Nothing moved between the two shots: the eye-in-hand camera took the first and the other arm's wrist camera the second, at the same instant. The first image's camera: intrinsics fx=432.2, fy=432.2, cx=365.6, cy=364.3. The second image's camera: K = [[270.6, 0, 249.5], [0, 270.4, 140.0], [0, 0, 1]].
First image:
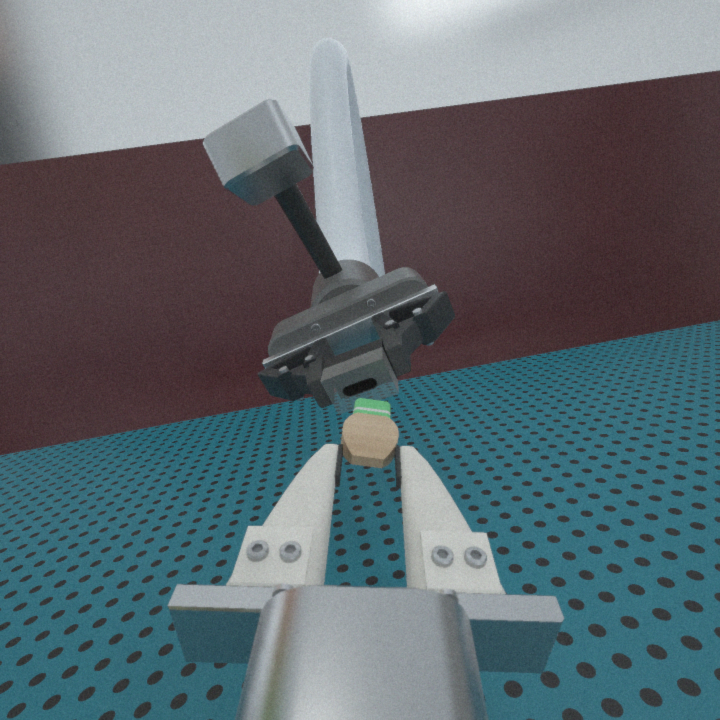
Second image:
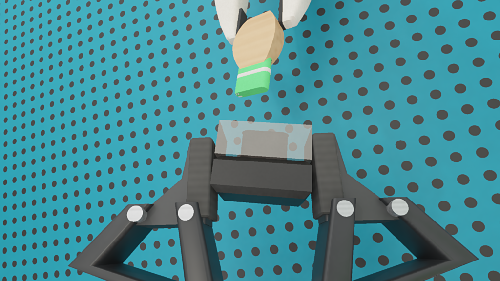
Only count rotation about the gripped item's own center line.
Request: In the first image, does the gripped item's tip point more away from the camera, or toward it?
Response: Away
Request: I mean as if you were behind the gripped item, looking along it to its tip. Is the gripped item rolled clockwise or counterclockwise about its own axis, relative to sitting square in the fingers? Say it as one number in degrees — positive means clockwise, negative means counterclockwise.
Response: 6
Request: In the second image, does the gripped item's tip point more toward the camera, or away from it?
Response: Toward
